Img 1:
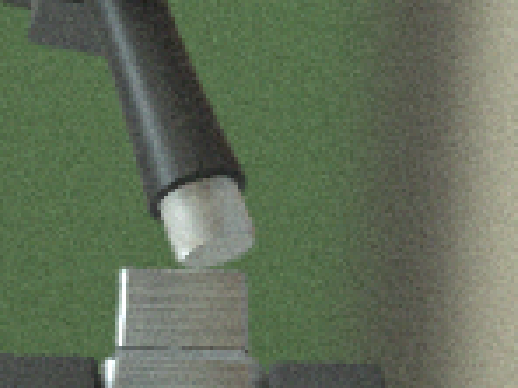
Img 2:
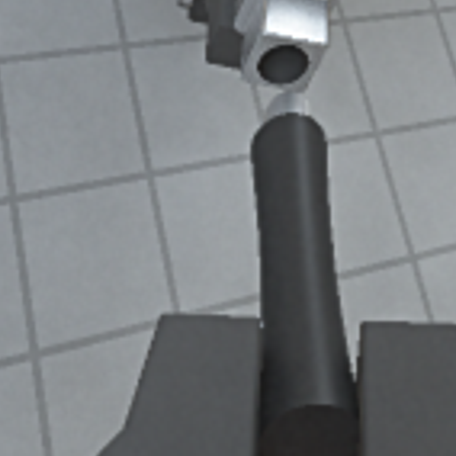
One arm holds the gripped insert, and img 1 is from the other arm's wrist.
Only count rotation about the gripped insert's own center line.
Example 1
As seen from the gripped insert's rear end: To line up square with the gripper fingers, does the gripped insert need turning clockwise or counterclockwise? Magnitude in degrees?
Counterclockwise, 15°
